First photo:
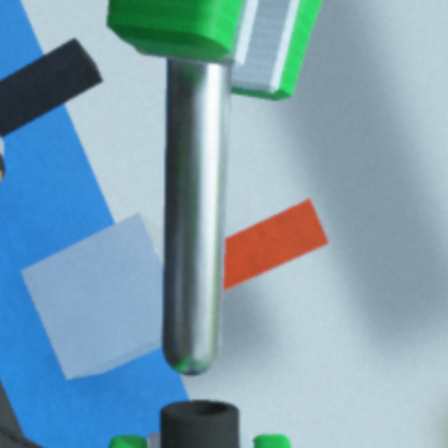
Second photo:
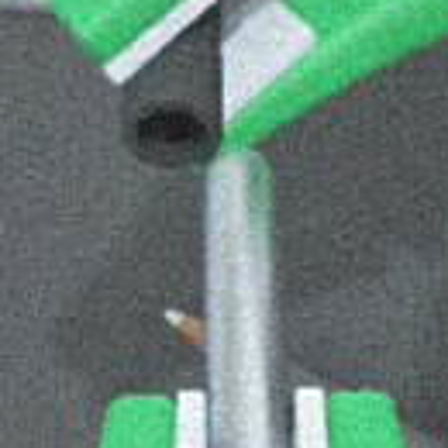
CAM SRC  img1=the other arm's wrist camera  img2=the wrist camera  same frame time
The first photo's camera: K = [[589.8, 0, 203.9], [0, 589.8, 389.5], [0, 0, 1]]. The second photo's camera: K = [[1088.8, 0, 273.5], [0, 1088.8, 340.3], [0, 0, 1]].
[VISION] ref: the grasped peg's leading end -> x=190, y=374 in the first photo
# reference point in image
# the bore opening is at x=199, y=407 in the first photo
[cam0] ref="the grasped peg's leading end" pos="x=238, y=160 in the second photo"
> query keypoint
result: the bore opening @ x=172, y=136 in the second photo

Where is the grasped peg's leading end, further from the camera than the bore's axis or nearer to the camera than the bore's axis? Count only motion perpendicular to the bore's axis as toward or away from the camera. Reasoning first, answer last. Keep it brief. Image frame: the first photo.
The first photo: leading end at x=190, y=374, bore at x=199, y=407
The second photo: leading end at x=238, y=160, bore at x=172, y=136
Let g be the gap along the axis, d the offset away from the first photo's camera, and s the offset to the right in the first photo
s ≈ -1.2 mm
In the first photo it looks 4.3 mm out along the axis: 0.97 g + 0.23 d = 4.3
In the second photo it looks 7.0 mm across the axis (right is positive): -0.83 d - 0.56 s = 7.0
Solving: g = 6.2 mm, d = -7.6 mm
So: nearer
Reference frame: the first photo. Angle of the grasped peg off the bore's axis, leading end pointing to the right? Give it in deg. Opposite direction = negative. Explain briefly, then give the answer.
Leading end at x=190, y=374
30 mm back along its center line: x=197, y=124
If it were straight, that would be at x=187, y=126
The difference has a component of 9.8 px to the right
At about 8.49 px/mm, that's 9.8 / 8.49 = 1.2 mm
Its back end leans asin(1.2 / 30) = 2° that way, so its leading end points to the left
So: -2
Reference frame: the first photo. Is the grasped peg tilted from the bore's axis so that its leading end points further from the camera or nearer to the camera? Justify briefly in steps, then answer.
Leading end at x=190, y=374
30 mm back along its center line: x=197, y=124
If it were straight, that would be at x=187, y=126
The difference has a component of 2.1 px nearer to the camera
At about 1.99 px/mm, that's 2.1 / 1.99 = 1.1 mm
Its back end leans asin(1.1 / 30) = 2° that way, so its leading end points further from the camera
So: further
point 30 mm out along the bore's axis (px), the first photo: x=198, y=189
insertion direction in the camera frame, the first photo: [0.01, 0.98, 0.20]
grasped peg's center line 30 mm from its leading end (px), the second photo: x=248, y=396
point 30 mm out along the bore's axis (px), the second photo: x=167, y=365
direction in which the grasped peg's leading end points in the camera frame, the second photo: [-0.05, -0.81, 0.59]
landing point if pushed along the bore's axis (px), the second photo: x=237, y=117
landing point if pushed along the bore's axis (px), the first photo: x=190, y=421
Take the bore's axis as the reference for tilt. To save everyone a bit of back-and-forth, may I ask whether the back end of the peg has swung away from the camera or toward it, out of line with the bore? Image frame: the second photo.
Toward
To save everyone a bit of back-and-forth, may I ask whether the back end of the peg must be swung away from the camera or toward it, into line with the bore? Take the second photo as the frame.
Away
